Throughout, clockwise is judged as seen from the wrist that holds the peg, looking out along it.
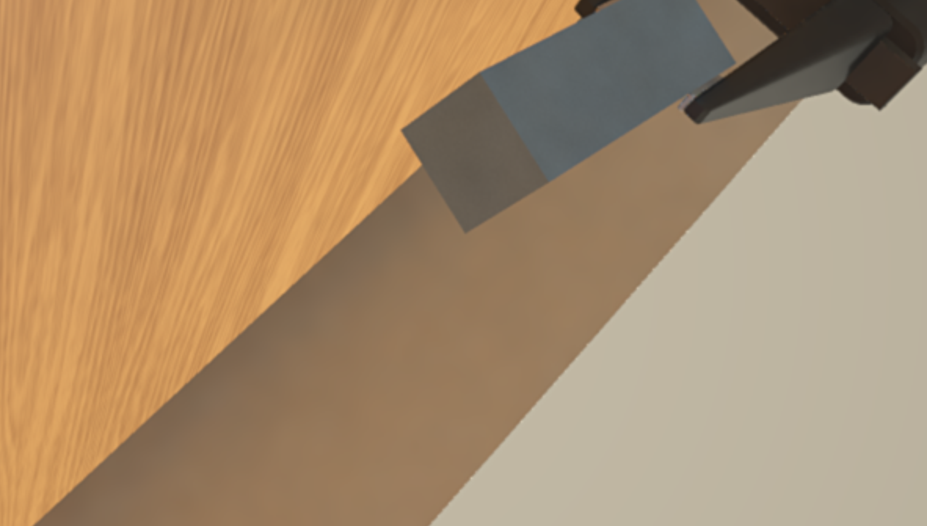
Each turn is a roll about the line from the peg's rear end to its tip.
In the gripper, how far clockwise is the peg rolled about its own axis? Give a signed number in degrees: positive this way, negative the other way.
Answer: -17
